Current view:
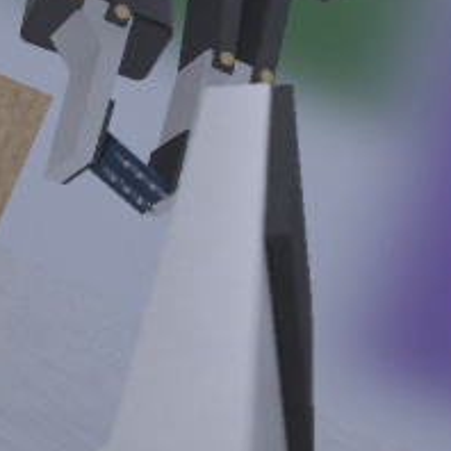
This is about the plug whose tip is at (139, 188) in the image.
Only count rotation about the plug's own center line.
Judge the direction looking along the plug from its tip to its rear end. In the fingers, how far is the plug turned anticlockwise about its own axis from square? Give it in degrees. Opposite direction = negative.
-19
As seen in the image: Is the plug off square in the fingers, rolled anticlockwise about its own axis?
no
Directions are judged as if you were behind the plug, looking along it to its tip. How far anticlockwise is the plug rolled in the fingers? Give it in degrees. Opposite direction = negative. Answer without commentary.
19
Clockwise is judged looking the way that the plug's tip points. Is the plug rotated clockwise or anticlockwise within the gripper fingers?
anticlockwise
